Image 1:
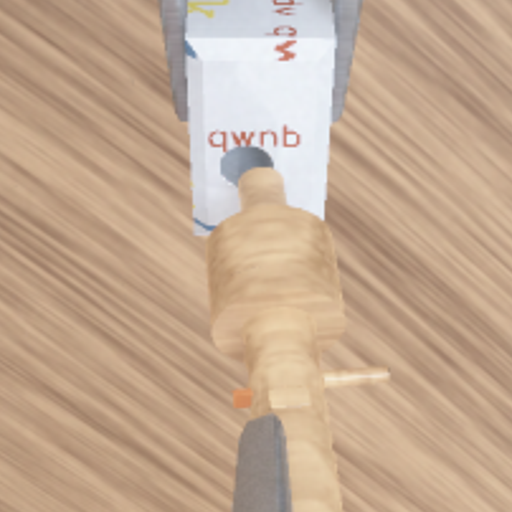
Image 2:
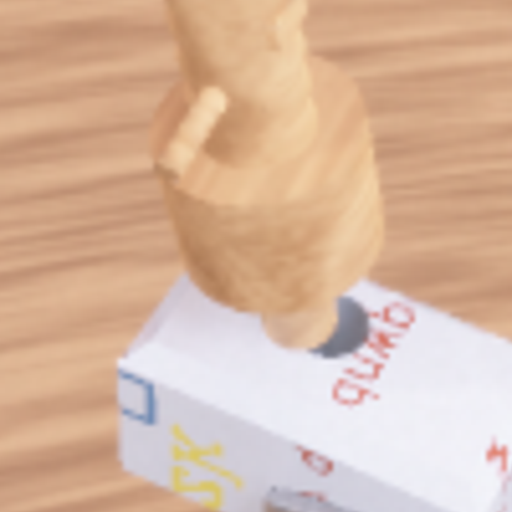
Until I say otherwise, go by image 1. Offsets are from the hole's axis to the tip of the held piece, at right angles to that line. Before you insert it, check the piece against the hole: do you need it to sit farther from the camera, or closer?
Closer
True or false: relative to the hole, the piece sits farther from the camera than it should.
True
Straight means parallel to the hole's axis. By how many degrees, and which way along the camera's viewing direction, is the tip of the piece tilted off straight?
9° toward the camera
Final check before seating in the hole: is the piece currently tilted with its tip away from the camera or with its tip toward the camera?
It is tilted with its tip 9° toward the camera.
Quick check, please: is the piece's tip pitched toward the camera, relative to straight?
Yes
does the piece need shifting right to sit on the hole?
no
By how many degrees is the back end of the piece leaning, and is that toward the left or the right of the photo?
5°, toward the right.
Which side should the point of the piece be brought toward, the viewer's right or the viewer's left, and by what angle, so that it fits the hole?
The viewer's right, 5°
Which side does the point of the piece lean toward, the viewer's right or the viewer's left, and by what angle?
The viewer's left, 5°
